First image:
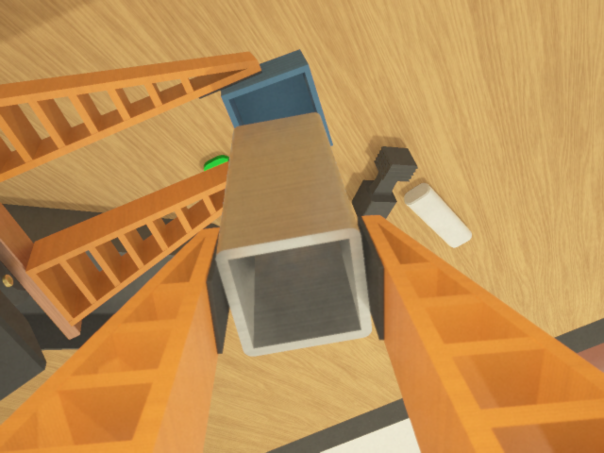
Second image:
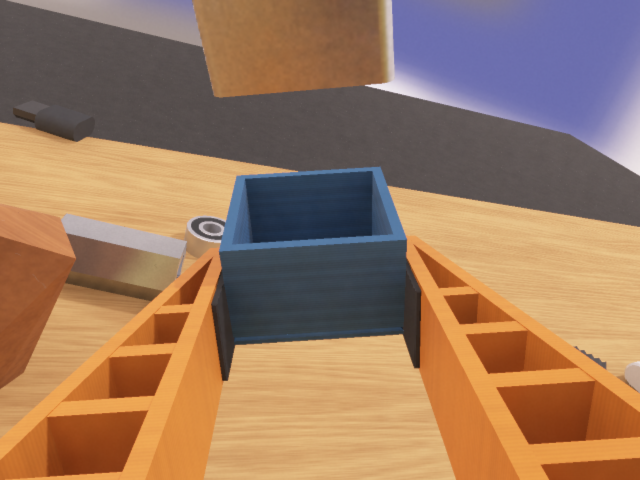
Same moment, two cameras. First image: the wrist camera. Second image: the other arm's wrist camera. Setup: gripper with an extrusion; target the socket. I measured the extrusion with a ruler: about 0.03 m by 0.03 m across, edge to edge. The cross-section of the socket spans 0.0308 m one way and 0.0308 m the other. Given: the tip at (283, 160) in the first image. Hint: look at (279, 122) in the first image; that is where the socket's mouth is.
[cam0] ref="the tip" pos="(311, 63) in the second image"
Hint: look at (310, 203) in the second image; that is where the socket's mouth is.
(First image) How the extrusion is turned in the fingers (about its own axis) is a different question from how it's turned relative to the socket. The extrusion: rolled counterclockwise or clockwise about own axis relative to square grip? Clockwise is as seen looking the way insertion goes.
Counterclockwise
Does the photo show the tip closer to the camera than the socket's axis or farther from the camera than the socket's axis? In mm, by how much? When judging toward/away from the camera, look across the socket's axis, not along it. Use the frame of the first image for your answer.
1.9 mm farther
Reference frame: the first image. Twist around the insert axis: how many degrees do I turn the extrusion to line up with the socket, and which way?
9°, counterclockwise
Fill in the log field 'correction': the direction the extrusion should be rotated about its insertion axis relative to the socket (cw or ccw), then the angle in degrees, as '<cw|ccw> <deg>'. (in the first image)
ccw 9
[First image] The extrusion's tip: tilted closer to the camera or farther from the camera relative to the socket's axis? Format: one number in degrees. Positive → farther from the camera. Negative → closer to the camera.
4
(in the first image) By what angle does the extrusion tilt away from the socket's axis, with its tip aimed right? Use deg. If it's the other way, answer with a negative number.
3
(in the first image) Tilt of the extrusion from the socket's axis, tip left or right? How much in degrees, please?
3° right
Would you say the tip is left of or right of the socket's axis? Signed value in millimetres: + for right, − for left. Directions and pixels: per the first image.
-2.3
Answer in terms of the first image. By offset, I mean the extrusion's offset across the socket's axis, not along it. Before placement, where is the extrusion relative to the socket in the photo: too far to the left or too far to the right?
It's too far to the left.
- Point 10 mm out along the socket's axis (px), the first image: (282, 131)
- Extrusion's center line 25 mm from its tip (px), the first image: (287, 192)
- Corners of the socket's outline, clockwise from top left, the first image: (228, 99), (304, 72), (326, 142), (256, 167)
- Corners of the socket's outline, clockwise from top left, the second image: (244, 178), (372, 170), (393, 234), (231, 244)
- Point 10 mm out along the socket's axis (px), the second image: (307, 159)
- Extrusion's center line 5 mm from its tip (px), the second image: (307, 35)
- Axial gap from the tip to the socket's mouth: 29.7 mm
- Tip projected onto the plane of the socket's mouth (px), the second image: (318, 207)
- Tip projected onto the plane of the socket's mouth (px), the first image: (275, 127)
